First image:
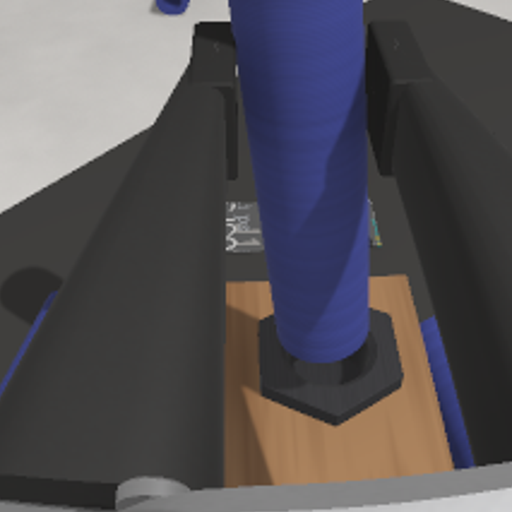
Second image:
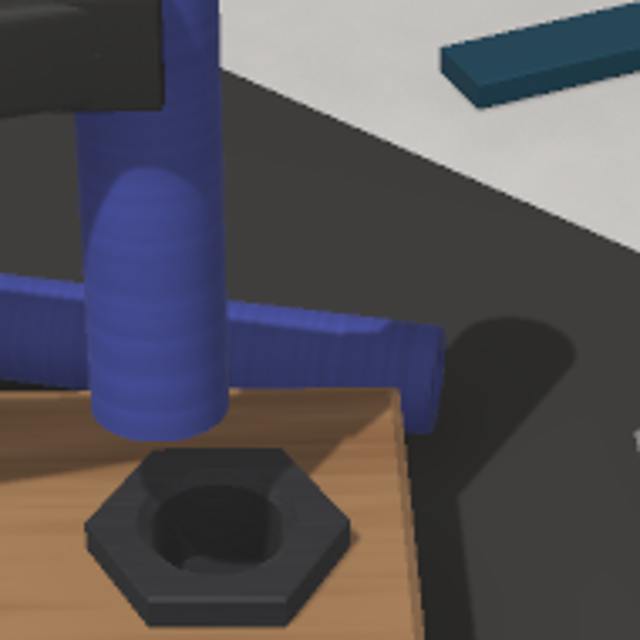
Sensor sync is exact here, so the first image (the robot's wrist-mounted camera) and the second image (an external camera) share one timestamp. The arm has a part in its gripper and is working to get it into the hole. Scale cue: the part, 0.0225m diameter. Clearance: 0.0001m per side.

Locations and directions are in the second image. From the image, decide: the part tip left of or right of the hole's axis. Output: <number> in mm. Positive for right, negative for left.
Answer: -8
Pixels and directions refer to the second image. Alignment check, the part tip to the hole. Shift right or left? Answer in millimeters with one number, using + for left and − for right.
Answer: -8
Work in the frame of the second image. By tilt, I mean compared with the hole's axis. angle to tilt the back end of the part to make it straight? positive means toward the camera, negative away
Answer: +6.3°
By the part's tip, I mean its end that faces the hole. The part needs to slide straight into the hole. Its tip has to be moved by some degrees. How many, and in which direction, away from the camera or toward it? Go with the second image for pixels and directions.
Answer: 6.3 degrees, away from the camera.
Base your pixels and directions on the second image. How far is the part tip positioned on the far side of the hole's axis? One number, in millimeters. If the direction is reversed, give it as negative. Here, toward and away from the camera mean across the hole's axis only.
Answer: 4
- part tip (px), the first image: [322, 325]
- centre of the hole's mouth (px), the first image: [329, 348]
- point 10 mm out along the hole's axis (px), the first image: [331, 326]
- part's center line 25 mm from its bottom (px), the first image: [317, 257]
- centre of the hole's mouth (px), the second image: [216, 520]
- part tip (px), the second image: [160, 404]
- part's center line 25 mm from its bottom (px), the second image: [154, 269]
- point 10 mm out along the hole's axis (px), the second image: [215, 473]
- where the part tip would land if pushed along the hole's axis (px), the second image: [165, 504]
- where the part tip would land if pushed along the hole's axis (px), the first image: [317, 374]
